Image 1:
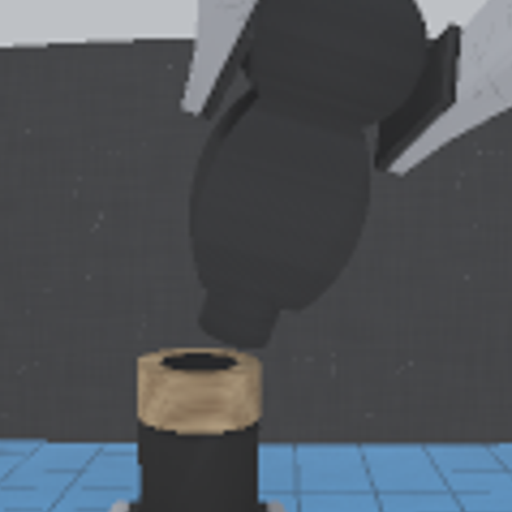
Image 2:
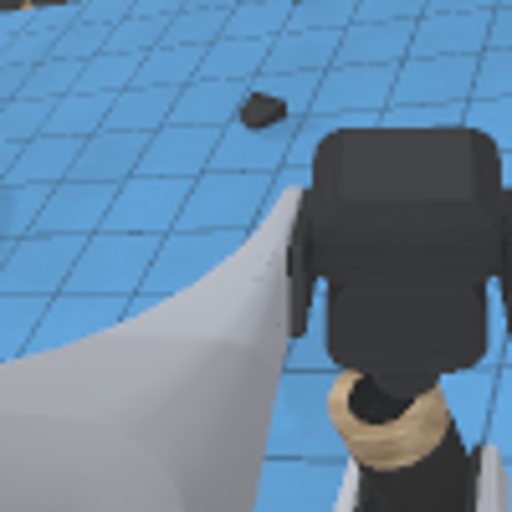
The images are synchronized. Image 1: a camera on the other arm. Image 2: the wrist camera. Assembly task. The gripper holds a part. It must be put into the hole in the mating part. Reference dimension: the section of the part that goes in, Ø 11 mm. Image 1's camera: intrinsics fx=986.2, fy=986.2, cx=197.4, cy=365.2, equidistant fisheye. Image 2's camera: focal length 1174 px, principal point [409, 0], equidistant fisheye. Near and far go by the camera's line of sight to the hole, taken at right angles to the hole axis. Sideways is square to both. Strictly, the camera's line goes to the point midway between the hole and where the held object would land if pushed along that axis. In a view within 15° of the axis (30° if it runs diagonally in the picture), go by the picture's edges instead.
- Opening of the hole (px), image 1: [199, 362]
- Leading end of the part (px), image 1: [232, 333]
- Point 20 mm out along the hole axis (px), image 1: [200, 225]
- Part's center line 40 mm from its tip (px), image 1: [318, 71]
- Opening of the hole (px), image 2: [382, 395]
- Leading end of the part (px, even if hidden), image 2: [406, 369]
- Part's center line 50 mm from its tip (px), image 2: [407, 182]
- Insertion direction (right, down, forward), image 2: [0.26, 0.80, 0.55]
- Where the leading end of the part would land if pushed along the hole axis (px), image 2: [413, 383]
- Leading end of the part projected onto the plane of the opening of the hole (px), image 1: [232, 359]
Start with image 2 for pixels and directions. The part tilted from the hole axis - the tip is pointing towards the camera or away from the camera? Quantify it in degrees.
Away, 15°
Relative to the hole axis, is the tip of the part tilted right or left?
Left
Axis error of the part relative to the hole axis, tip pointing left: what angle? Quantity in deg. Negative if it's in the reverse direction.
+10
